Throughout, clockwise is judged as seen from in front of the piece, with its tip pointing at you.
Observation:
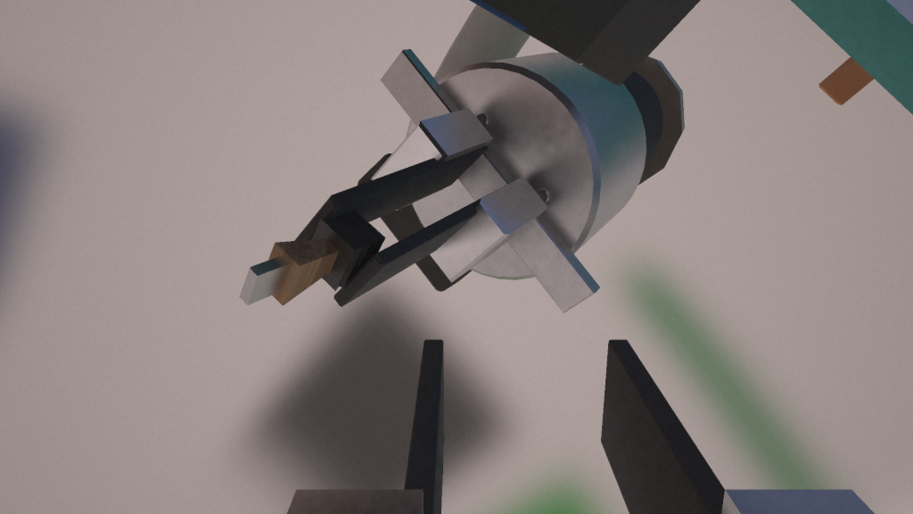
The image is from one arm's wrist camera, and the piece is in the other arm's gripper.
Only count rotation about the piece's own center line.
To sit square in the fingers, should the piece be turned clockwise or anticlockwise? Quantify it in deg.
Clockwise, 15°
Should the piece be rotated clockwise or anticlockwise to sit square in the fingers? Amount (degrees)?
Clockwise, 15°
